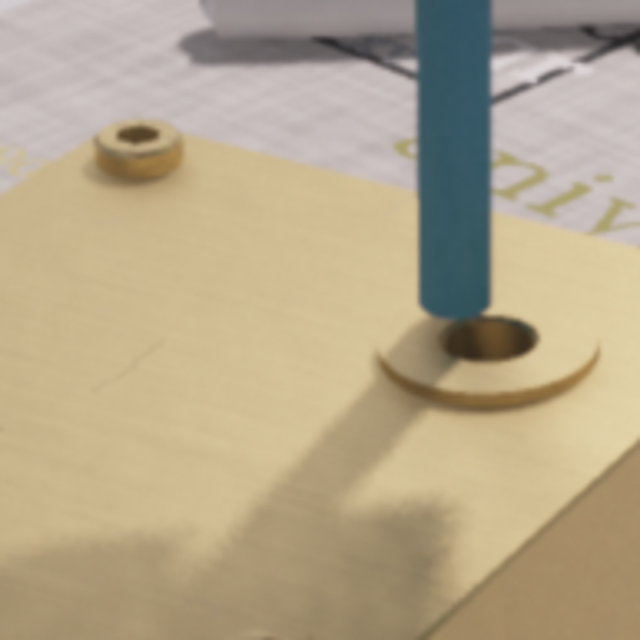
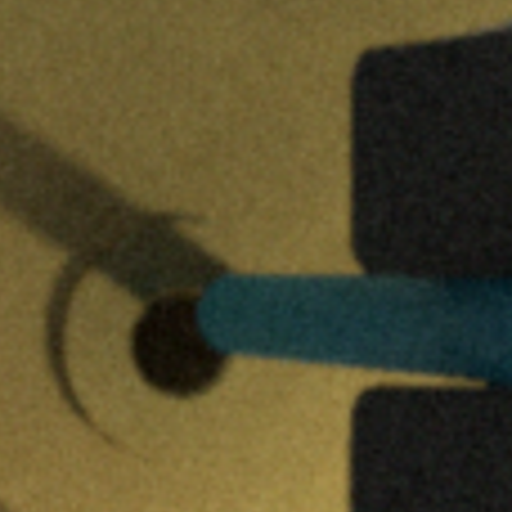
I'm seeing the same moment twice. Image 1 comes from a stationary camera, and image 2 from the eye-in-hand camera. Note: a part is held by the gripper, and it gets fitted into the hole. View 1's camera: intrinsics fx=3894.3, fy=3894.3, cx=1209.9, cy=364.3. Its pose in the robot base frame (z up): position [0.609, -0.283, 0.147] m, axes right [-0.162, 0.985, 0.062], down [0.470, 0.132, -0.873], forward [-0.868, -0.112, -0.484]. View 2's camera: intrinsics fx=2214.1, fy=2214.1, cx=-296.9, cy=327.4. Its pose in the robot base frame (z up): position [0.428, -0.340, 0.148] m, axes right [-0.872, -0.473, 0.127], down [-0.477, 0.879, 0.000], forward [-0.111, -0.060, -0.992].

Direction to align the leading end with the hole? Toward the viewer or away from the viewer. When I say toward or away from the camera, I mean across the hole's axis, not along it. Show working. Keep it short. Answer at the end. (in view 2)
View 2: leading end at [237, 314], hole at [182, 342]
View 1: leading end at [455, 302], hole at [488, 338]
Let g be the gap along the axis, d the offset away from view 2's camera, and s the offset downward in view 2
s ≈ -1.7 mm
In view 2 it looks 3.2 mm out along the axis: 0.33 g + 0.94 d + 0.02 s = 3.2
In view 1 it looks 2.5 mm out along the axis: 0.88 g + 0.48 d + 0.08 s = 2.5
Solving: g = 1.4 mm, d = 3.0 mm
Answer: toward

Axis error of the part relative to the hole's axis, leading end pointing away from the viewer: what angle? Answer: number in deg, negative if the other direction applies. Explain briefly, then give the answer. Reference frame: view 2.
Leading end at [237, 314]
30 mm back along its center line: [479, 328]
If it were straight, that would be at [471, 310]
The difference has a component of 7.3 px away from the viewer
At about 20.23 px/mm, that's 7.3 / 20.23 = 0.4 mm
Its tail end leans asin(0.4 / 30) = 1° that way, so its leading end points toward the viewer
Answer: -1

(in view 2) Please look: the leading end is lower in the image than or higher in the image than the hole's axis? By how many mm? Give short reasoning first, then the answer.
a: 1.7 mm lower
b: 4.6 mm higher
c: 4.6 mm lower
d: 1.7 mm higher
Leading end at [237, 314], hole at [182, 342]
Gap along the axis ≈ 1.4 mm
Pushed straight in, it lands at [228, 314]
Its miss has a component of 28.4 px toward the top of the picture
Scale that way ≈ 16.43 px/mm
Offset = 28.4 / 16.43 = 1.7 mm
Answer: d
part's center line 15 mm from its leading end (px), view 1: [454, 101]
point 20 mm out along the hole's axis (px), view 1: [480, 70]
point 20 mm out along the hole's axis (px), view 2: [314, 345]
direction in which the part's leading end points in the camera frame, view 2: [-0.14, -0.03, 0.99]
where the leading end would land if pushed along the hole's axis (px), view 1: [456, 321]
